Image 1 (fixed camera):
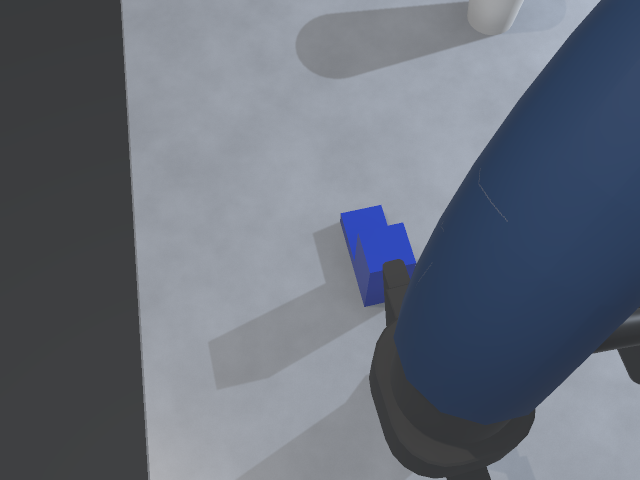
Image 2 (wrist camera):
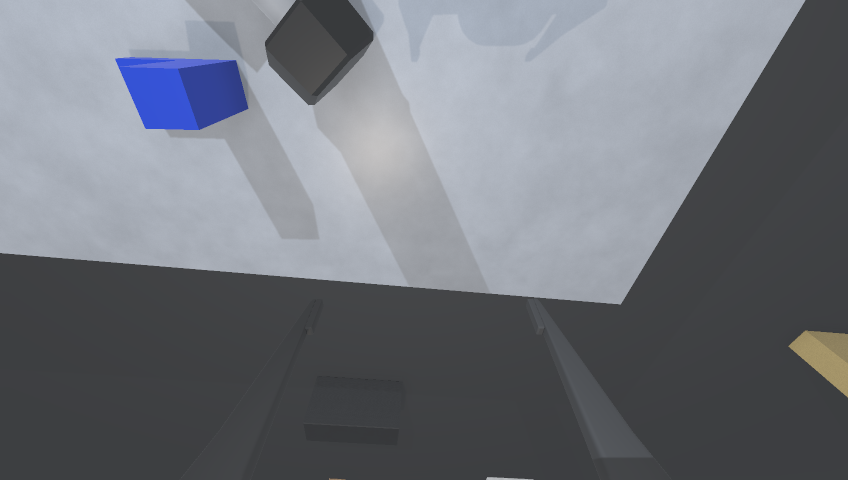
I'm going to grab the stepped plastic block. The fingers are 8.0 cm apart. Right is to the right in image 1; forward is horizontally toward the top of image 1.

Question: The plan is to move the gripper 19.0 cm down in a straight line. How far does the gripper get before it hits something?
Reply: All the way
